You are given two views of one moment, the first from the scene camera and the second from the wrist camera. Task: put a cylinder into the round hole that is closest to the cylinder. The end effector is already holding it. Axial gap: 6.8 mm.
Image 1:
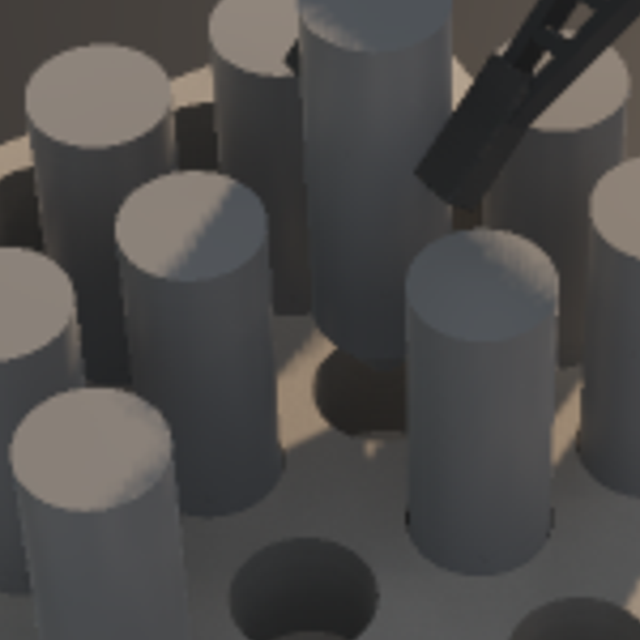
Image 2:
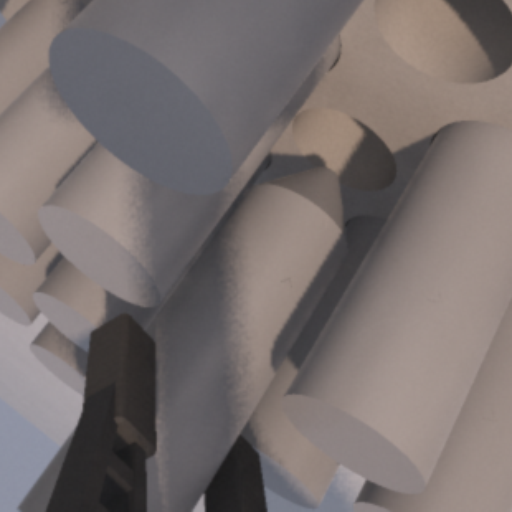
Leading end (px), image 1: (383, 361)
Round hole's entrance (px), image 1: (383, 387)
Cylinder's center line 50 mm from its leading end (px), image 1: (378, 152)
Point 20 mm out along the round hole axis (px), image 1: (381, 308)
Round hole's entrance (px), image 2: (342, 150)
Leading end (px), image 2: (328, 174)
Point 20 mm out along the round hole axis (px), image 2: (296, 221)
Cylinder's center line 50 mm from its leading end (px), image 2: (192, 378)
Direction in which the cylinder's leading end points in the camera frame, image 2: [0.54, -0.68, 0.50]
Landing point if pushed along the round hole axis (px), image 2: (343, 151)
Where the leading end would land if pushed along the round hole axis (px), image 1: (384, 388)
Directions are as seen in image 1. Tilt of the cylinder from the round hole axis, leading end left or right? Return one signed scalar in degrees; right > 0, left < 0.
0
